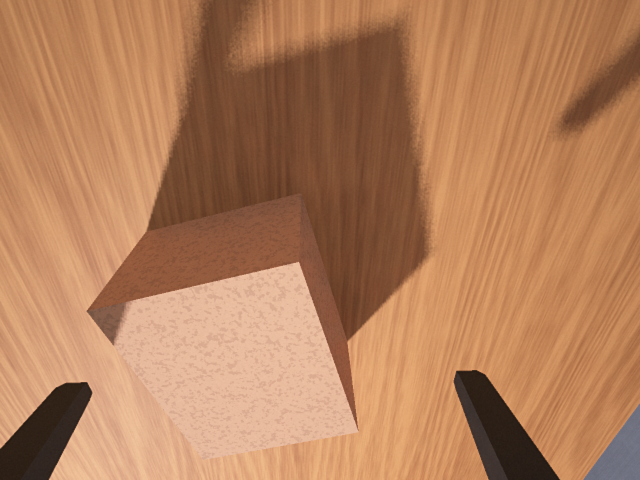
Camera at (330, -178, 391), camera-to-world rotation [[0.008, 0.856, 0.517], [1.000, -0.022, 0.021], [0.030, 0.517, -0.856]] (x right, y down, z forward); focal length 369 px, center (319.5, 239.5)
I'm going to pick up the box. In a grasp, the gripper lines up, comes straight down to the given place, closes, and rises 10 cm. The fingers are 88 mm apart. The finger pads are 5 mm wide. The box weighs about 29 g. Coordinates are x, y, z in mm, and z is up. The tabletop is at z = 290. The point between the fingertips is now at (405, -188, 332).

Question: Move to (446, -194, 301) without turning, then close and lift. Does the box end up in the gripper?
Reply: No.
